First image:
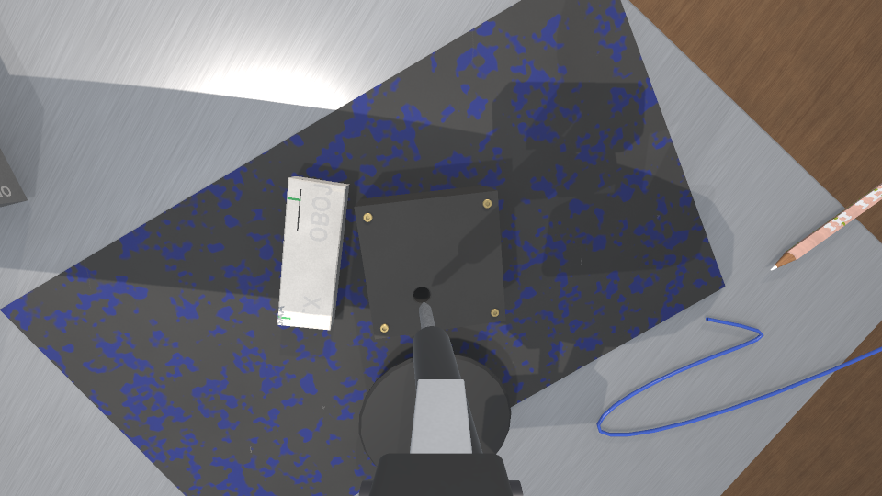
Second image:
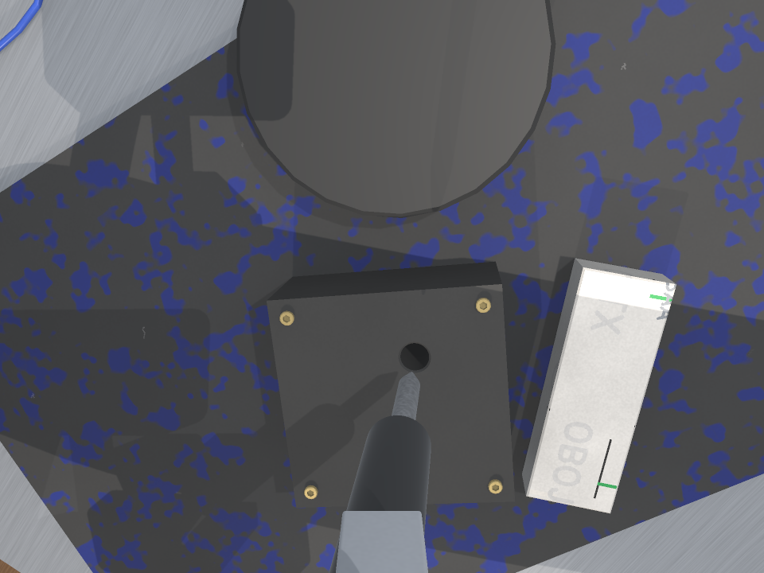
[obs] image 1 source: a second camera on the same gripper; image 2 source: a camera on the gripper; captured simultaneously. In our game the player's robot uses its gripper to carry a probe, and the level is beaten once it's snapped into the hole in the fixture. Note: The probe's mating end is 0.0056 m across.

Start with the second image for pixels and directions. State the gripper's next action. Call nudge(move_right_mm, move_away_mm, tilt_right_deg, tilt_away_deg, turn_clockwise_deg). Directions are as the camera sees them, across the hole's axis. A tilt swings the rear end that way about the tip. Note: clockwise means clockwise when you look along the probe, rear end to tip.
nudge(0.1, -0.5, 0, -1, 0)
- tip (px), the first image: (423, 302)
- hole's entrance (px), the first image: (421, 295)
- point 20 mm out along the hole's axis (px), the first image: (424, 311)
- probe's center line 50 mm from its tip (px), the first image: (433, 356)
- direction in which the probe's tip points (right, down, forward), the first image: [-0.11, -0.23, 0.97]
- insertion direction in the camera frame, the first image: [-0.11, -0.24, 0.97]
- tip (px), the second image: (411, 373)
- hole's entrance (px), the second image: (414, 357)
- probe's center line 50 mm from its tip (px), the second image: (394, 468)
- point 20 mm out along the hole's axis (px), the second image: (409, 384)
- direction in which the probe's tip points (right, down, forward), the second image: [0.11, -0.25, 0.96]
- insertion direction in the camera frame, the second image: [0.11, -0.24, 0.97]
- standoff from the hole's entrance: 11.0 mm
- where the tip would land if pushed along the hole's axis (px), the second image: (414, 359)
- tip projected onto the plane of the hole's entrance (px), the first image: (422, 294)
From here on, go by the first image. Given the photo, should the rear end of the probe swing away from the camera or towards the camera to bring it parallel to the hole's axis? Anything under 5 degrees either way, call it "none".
none
